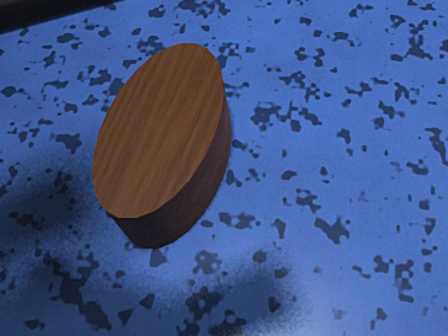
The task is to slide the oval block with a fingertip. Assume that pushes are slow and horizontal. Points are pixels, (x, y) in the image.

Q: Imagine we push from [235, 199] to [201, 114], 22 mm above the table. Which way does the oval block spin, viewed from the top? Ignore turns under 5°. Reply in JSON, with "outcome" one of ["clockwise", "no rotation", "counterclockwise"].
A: {"outcome": "counterclockwise"}
